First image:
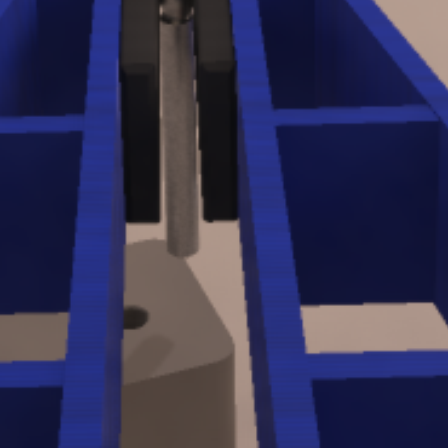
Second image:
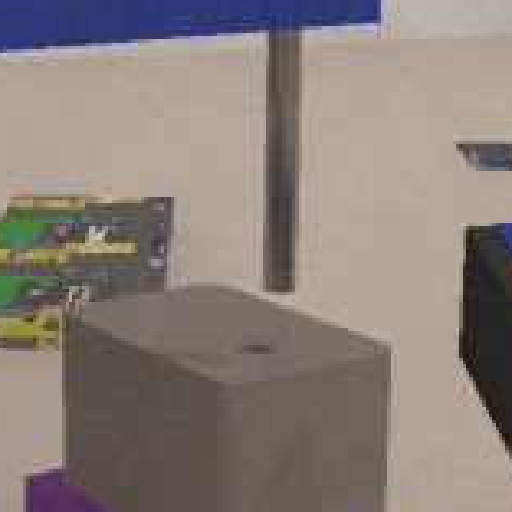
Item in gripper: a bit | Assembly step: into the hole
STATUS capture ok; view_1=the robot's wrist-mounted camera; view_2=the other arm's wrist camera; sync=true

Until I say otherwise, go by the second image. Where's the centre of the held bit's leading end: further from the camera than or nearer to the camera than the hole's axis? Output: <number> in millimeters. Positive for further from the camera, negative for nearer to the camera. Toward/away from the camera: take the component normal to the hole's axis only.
-5
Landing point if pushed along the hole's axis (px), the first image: x=184, y=312
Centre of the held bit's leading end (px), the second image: x=279, y=290
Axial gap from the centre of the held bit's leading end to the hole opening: 7 mm
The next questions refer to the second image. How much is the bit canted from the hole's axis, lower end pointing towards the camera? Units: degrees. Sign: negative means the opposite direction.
0
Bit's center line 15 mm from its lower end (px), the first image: x=178, y=103
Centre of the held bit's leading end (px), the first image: x=183, y=250
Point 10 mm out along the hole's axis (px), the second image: x=256, y=241
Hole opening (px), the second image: x=254, y=348
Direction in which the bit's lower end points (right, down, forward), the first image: [0.03, 0.95, 0.32]
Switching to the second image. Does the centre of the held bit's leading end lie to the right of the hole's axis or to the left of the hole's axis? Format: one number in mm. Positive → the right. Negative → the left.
2
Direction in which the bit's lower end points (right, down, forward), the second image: [0.00, 0.98, 0.19]
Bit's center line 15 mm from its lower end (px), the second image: x=283, y=121
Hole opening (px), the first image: x=129, y=317
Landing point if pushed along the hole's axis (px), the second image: x=278, y=364
